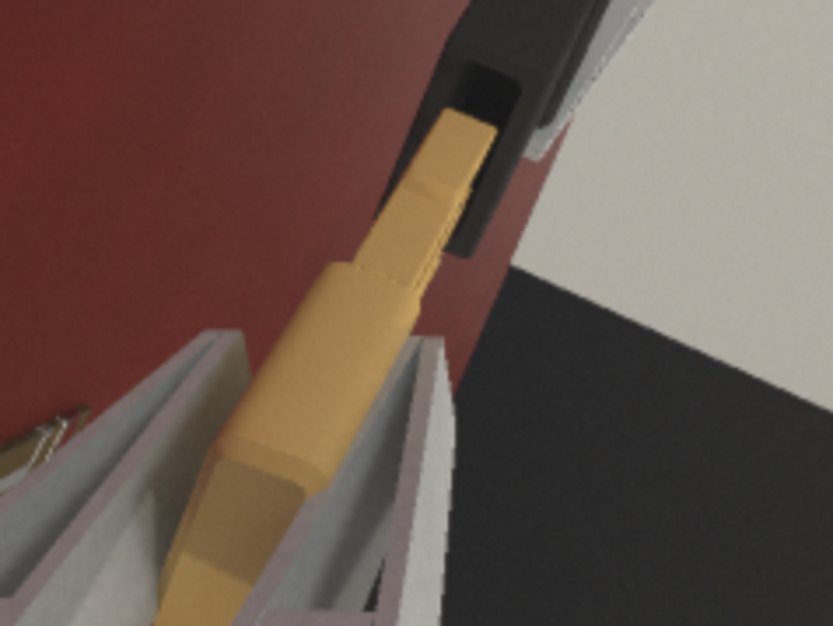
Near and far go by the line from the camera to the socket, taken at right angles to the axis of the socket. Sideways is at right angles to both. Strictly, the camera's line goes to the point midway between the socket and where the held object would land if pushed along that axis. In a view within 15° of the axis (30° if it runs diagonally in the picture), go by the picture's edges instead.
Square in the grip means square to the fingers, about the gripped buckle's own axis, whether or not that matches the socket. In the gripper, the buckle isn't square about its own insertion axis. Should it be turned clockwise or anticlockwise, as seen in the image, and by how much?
anticlockwise, 26°
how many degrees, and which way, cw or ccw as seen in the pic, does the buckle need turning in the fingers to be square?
26° ccw
